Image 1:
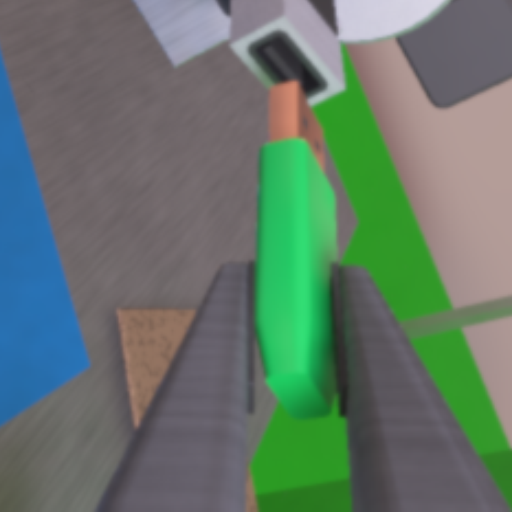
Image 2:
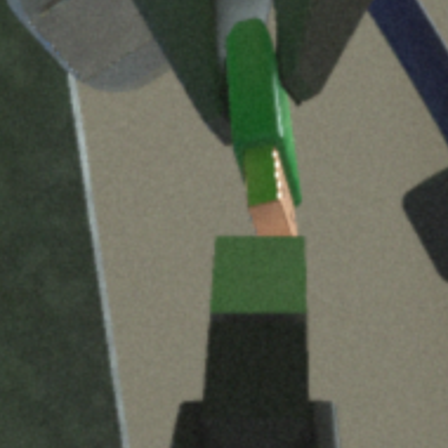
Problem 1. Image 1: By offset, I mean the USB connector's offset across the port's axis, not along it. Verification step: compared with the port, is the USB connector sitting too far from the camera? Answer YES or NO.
NO

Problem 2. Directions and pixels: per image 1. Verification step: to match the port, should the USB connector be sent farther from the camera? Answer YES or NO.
YES

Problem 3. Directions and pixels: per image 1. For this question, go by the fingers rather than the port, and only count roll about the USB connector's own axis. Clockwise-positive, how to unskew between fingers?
+21°

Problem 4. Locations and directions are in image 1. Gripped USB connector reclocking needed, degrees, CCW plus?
-21°

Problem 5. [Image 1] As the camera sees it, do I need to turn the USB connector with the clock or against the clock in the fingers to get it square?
with

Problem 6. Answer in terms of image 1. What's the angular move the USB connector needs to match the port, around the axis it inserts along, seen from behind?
13 degrees counterclockwise

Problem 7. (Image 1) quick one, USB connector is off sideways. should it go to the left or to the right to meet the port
to the left

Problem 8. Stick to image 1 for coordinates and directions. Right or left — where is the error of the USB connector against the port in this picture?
Right

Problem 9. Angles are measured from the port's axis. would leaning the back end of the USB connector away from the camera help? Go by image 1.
no

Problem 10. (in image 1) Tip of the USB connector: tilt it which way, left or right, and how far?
2° to the left
